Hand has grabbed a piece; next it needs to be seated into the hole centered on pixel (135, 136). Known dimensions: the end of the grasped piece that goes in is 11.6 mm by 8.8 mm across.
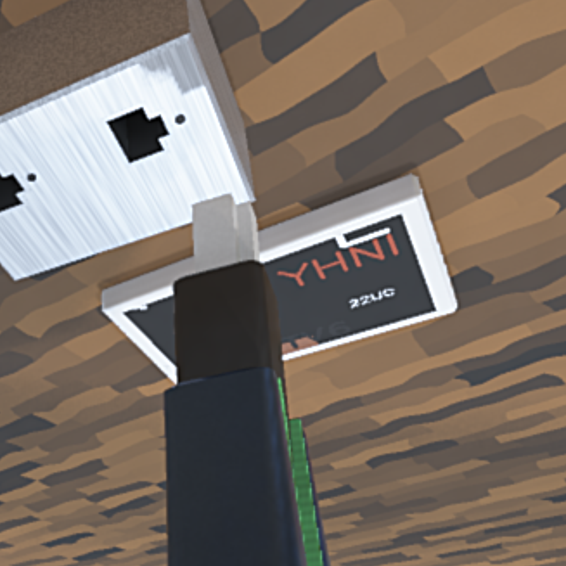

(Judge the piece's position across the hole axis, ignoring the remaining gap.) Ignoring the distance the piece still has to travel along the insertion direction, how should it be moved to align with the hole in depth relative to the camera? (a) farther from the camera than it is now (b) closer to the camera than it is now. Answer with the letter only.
a
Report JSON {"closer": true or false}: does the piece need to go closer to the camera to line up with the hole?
{"closer": false}
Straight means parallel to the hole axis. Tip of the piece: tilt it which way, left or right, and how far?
2° to the left
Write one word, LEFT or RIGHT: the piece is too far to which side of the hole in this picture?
RIGHT
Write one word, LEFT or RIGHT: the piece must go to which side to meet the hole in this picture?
LEFT
